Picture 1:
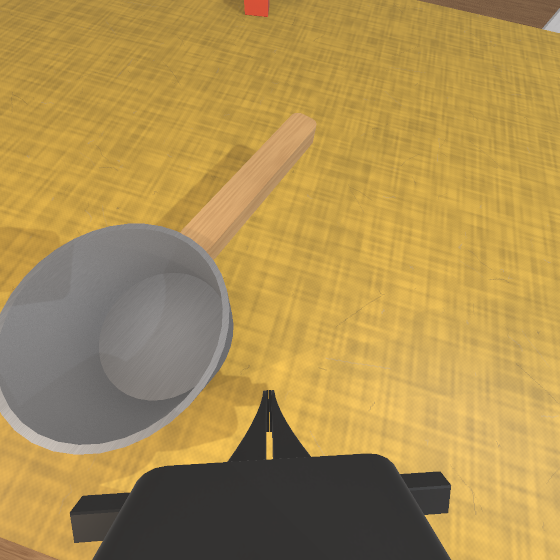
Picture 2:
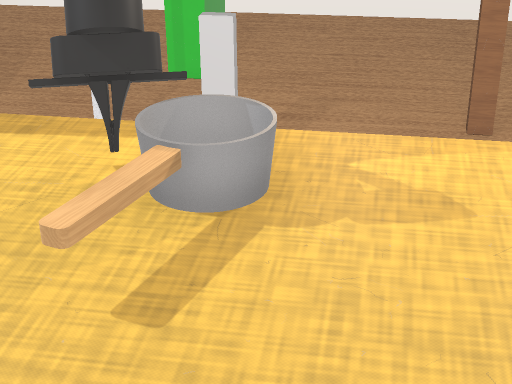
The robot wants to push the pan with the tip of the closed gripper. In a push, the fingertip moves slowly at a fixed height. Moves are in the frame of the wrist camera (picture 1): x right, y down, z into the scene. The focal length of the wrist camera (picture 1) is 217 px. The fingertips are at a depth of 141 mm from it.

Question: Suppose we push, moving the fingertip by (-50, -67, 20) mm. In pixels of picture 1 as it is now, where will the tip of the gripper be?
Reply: (203, 289)

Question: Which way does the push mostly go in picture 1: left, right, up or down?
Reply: up

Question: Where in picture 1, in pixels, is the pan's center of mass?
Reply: (163, 313)

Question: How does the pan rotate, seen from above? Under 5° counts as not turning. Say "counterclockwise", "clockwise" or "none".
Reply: counterclockwise

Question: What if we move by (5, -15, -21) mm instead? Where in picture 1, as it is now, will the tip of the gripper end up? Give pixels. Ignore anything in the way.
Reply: (275, 386)

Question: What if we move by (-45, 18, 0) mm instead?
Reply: (199, 421)
